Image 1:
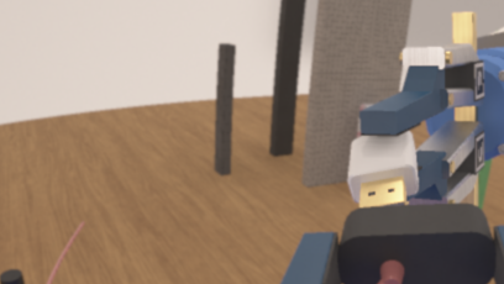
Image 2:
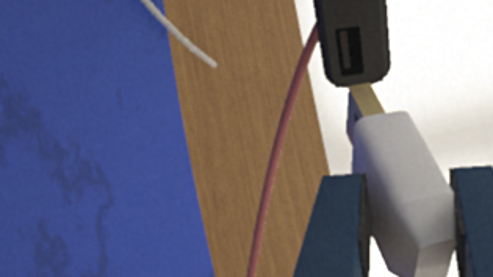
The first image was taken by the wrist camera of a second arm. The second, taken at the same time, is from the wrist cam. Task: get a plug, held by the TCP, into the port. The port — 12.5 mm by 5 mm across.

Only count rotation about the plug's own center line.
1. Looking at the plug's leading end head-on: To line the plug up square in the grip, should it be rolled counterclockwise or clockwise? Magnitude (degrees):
clockwise, 8.8°
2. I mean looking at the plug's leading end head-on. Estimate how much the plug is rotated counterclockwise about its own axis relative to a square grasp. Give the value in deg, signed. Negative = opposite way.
8.8
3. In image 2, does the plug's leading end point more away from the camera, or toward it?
away
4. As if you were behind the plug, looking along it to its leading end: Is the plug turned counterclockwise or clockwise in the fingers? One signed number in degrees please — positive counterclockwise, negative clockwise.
-8.8
